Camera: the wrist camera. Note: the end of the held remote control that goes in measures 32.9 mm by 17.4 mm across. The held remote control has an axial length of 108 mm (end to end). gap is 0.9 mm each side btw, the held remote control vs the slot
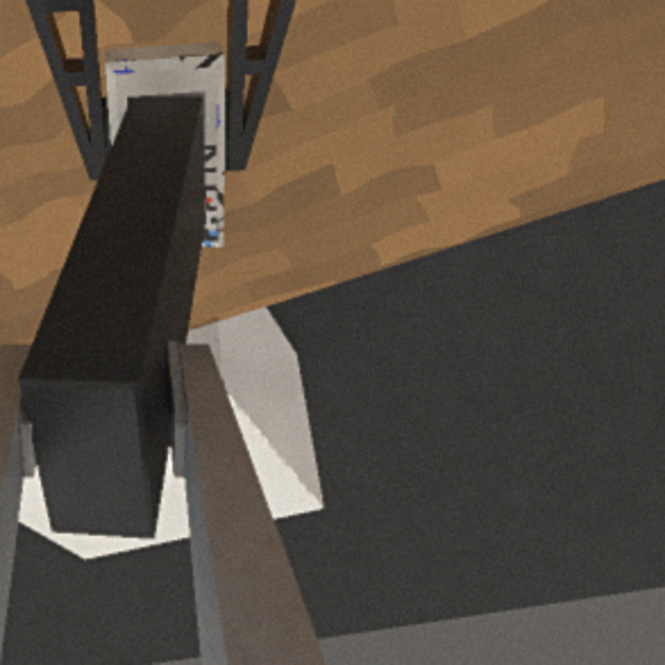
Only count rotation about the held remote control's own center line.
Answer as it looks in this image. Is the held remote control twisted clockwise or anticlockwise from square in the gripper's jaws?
Anticlockwise
